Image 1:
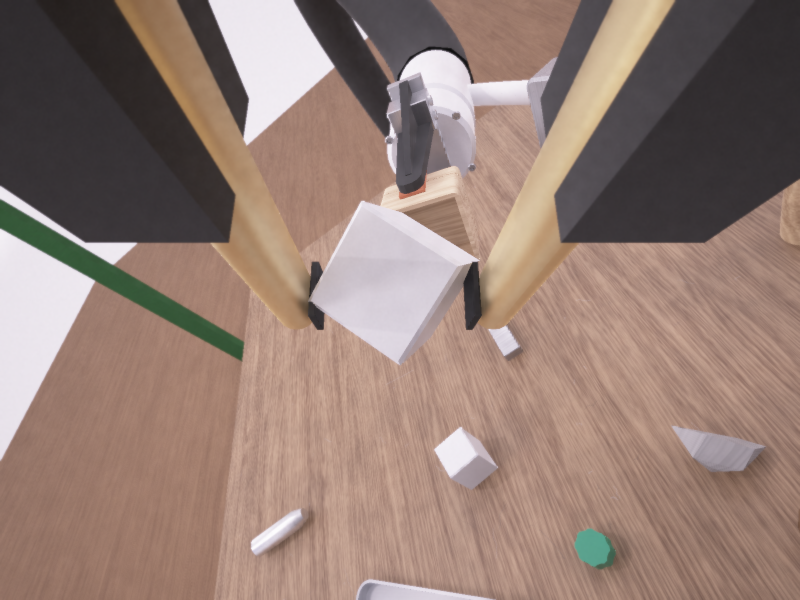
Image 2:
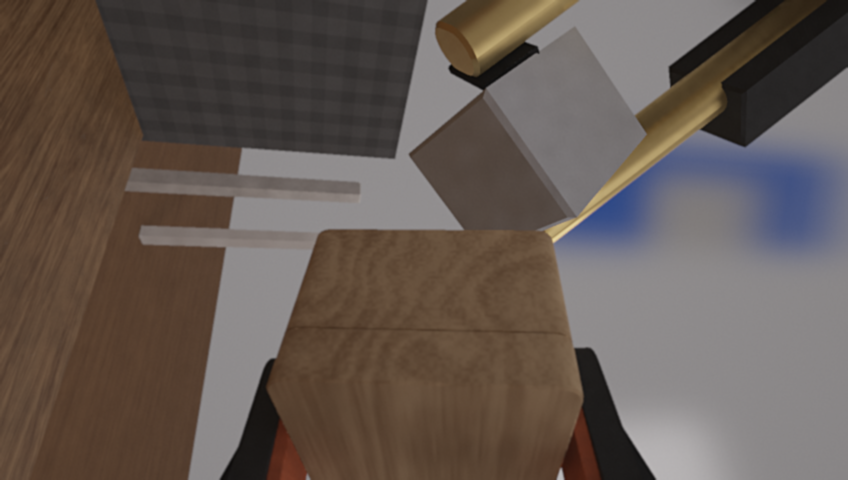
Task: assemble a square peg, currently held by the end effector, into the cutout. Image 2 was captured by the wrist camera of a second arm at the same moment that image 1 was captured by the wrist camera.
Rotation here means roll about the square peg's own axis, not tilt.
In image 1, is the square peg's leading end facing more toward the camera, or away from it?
Away

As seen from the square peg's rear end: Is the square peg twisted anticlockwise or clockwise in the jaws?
Clockwise
